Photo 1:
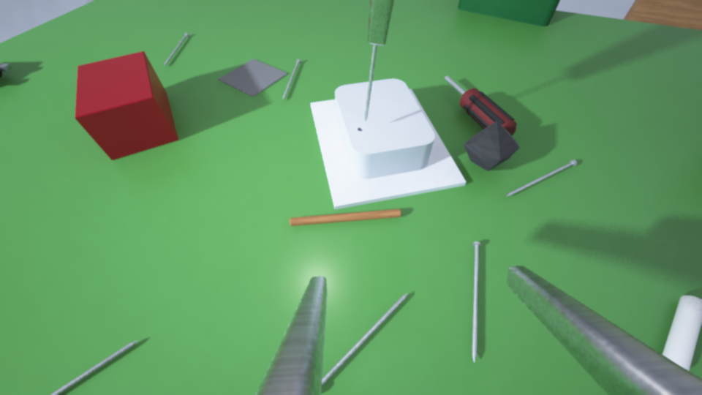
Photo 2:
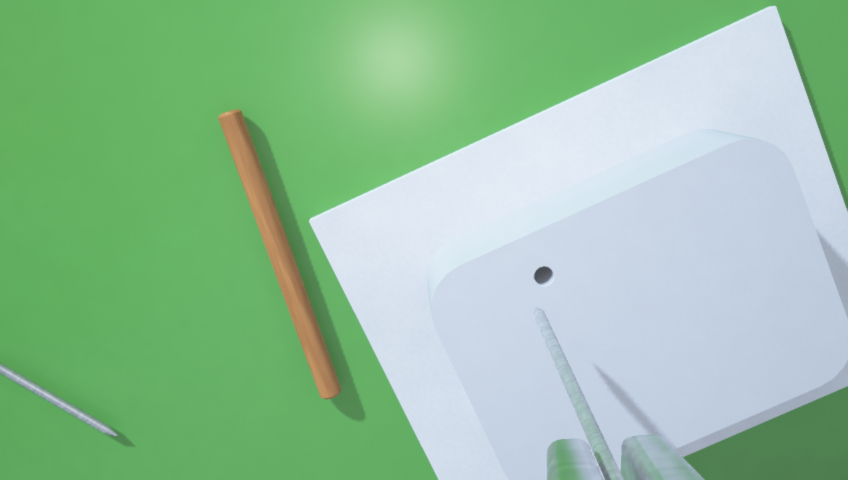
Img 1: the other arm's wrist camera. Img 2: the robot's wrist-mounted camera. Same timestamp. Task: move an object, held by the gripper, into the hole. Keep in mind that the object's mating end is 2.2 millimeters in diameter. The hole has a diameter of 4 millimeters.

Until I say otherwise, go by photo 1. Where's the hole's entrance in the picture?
[360, 129]
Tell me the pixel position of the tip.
[365, 121]
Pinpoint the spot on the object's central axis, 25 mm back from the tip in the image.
[369, 88]
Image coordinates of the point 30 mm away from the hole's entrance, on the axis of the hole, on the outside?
[361, 91]
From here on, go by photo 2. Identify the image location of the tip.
[536, 307]
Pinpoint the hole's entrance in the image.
[544, 276]
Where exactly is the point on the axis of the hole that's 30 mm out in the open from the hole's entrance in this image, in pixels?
[574, 320]
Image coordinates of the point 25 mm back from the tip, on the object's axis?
[560, 362]
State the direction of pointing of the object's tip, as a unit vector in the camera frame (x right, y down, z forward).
[-0.04, -0.29, 0.96]
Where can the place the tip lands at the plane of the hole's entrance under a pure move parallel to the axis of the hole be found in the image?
[528, 294]
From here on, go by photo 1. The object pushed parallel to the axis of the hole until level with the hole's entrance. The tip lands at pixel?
[365, 132]
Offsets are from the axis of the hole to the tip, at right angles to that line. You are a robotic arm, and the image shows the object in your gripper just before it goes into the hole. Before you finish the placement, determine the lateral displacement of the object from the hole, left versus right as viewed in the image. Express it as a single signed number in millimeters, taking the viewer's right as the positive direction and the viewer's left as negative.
+3.3 mm
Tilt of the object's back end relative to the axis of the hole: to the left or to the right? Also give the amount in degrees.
Right, 4°
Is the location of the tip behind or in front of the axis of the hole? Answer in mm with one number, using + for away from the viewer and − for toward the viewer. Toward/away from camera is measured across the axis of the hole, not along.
-3.7
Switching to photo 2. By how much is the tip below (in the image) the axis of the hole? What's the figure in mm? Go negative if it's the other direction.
3.9
